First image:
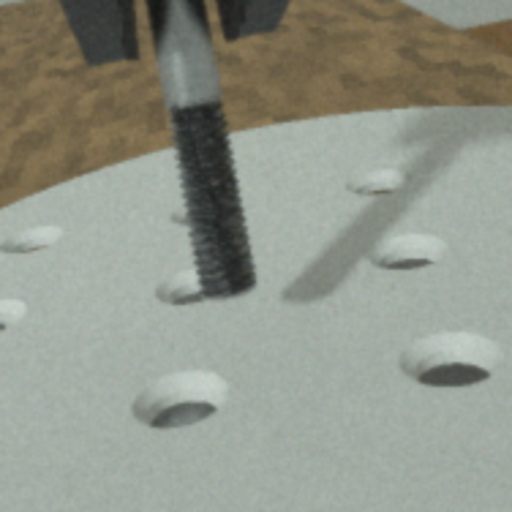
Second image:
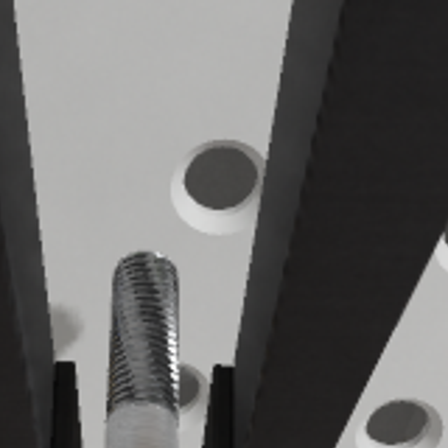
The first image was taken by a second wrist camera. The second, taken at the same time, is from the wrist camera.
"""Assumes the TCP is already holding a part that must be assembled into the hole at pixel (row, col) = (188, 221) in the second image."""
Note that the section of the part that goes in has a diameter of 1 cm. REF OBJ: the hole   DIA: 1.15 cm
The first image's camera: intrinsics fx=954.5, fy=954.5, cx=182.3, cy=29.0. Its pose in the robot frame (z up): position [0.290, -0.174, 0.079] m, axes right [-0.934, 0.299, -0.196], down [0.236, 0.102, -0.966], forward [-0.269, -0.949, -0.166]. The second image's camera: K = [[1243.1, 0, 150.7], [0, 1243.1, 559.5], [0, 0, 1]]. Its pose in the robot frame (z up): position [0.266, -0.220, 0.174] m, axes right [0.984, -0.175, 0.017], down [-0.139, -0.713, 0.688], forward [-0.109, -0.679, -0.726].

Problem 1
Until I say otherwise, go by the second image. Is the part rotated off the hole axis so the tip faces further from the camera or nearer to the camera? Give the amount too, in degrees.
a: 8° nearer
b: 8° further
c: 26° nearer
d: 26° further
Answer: a
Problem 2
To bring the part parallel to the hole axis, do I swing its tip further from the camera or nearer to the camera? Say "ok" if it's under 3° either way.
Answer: further
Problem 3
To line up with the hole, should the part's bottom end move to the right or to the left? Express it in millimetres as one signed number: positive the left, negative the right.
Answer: -12.3
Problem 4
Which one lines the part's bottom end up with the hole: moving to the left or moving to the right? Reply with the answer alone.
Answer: right
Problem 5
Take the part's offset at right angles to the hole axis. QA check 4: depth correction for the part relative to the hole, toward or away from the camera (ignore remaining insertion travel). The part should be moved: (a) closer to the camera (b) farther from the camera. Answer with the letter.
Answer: a
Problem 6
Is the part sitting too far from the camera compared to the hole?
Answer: Yes
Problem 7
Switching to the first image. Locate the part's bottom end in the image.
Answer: (229,290)
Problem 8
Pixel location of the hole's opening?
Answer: (180,398)
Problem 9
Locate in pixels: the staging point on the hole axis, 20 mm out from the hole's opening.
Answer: (154,280)
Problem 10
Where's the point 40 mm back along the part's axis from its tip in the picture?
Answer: (184,50)
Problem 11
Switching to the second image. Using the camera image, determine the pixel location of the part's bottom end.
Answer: (145,275)
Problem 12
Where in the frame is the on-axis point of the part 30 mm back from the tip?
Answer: (142,418)
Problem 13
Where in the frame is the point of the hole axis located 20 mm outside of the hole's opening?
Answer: (230,255)
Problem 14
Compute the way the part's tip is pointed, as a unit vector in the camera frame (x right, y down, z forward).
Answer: [0.01, -0.78, 0.63]
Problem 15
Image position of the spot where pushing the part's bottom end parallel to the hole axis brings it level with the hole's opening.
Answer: (144,236)
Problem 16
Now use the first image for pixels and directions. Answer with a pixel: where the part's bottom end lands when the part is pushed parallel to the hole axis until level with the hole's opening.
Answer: (242,355)
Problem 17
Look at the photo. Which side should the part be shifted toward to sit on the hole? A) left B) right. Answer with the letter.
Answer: A
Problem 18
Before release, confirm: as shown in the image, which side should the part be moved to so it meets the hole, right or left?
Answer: Left
